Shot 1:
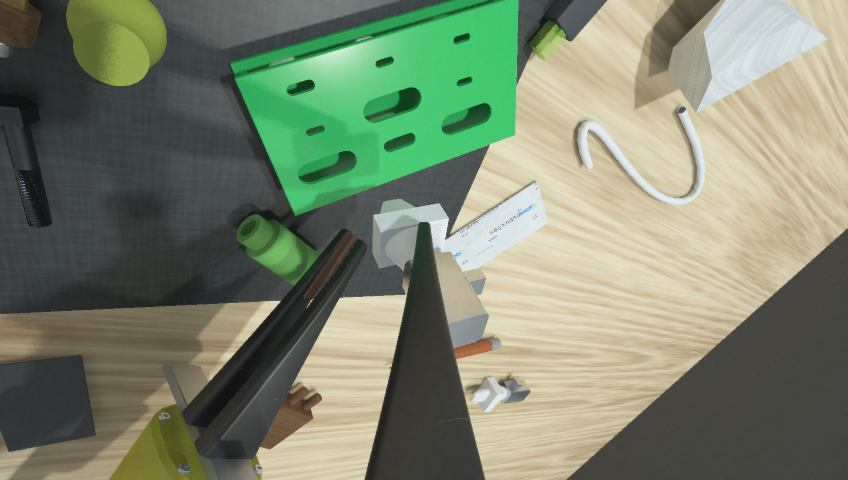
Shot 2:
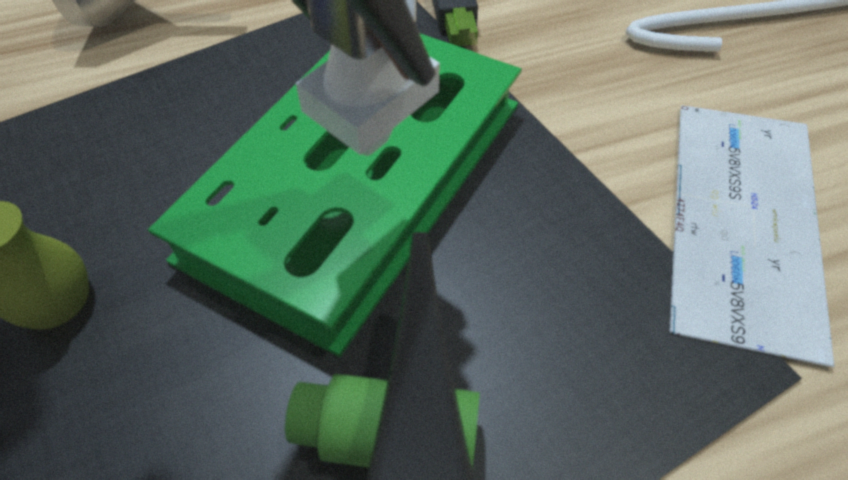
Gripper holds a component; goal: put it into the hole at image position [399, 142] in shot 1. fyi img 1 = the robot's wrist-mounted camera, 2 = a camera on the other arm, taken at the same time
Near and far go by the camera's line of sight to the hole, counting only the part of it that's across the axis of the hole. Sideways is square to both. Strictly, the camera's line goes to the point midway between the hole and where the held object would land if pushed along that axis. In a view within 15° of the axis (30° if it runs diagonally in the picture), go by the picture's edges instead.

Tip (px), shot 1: (392, 203)
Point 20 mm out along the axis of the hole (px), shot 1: (415, 162)
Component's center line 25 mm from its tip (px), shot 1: (411, 240)
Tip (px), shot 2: (374, 144)
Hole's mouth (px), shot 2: (383, 162)
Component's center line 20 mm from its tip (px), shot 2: (370, 93)
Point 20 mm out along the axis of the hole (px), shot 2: (378, 118)
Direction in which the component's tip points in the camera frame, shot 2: [-0.01, 0.53, 0.85]
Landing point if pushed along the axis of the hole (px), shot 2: (382, 208)
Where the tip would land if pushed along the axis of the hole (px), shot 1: (371, 171)

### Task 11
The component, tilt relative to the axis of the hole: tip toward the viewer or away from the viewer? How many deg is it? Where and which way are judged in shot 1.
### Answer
3° toward

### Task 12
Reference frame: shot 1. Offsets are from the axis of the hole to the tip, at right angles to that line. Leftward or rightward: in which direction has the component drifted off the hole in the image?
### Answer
Leftward

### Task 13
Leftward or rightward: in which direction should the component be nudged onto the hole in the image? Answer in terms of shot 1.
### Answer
Rightward

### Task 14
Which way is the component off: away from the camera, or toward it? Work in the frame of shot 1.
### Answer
away

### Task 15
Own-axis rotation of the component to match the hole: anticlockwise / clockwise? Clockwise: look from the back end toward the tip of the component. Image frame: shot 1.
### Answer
Anticlockwise
